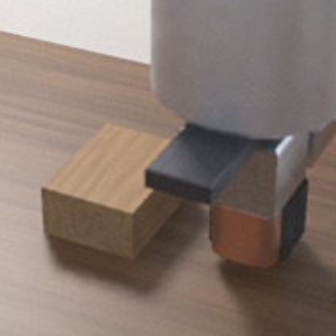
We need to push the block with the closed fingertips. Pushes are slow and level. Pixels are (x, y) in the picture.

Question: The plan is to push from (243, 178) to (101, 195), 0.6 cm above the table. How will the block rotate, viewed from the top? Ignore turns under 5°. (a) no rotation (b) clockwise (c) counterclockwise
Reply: c
